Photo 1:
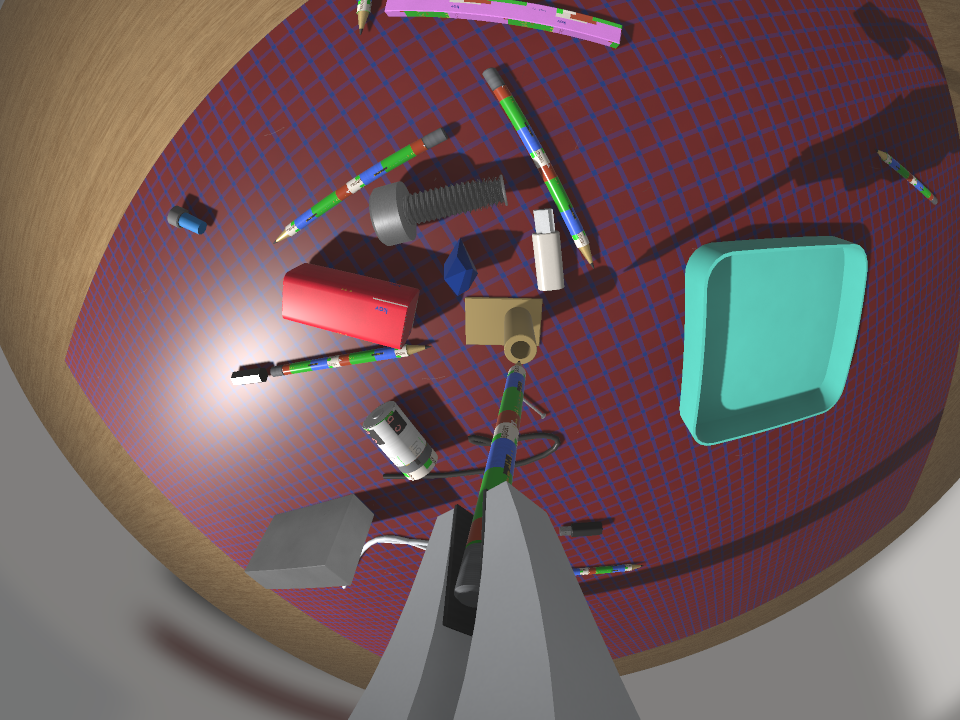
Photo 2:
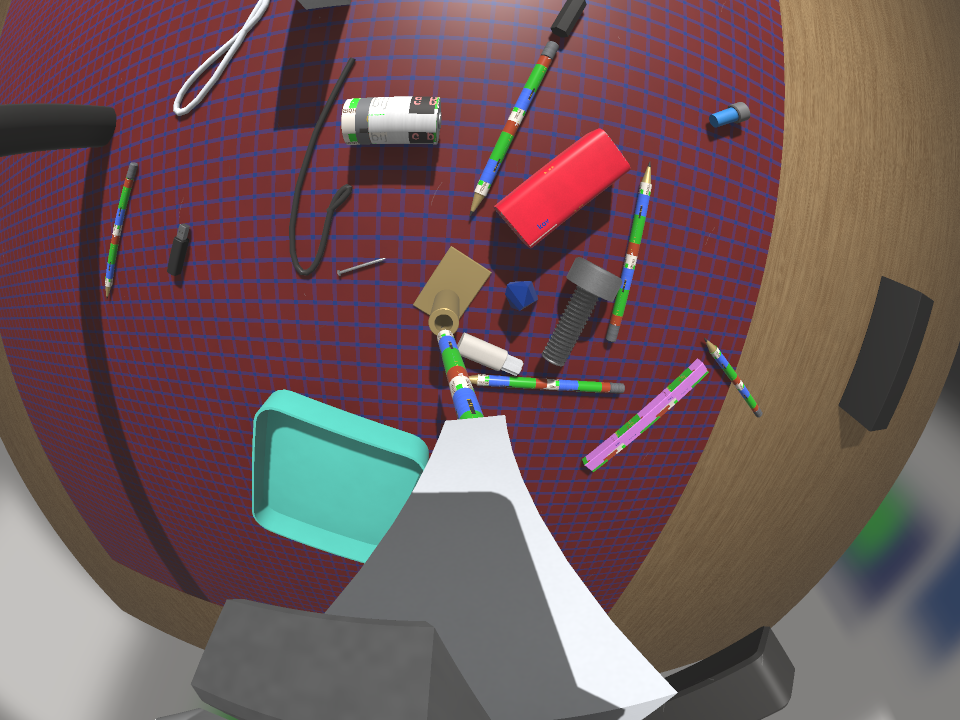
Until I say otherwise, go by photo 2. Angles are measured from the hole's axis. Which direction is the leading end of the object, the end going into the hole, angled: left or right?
left

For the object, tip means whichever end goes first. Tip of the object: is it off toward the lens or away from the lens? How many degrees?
Away from the lens, 2°

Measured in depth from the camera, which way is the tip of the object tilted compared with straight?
Away from the camera

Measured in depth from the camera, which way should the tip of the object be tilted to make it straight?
Toward the camera

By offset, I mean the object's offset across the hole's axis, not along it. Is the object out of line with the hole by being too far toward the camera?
Yes

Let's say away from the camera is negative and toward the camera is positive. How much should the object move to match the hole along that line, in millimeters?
-1.6 mm

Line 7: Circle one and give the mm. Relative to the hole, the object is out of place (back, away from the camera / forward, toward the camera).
Forward, toward the camera, 1.6 mm
